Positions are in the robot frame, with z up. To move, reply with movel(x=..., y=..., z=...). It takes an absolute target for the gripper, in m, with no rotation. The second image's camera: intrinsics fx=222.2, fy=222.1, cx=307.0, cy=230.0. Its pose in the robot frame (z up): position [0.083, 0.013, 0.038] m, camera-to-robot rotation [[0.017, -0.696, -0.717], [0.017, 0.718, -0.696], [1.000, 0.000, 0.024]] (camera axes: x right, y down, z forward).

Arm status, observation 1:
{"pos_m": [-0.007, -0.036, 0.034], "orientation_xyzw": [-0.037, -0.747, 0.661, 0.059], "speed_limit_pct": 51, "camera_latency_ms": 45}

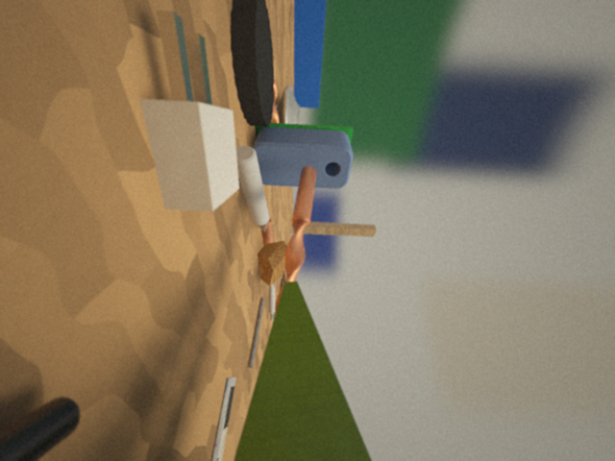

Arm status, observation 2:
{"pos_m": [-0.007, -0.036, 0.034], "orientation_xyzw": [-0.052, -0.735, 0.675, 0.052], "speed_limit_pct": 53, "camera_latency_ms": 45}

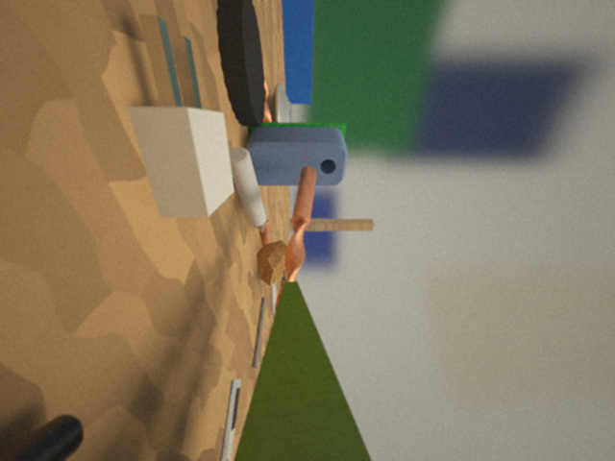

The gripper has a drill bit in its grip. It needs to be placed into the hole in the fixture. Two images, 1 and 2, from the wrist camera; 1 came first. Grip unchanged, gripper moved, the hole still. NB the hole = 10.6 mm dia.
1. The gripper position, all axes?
[-0.007, -0.036, 0.034]
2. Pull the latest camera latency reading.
45 ms
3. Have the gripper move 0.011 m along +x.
movel(x=0.004, y=-0.036, z=0.034)
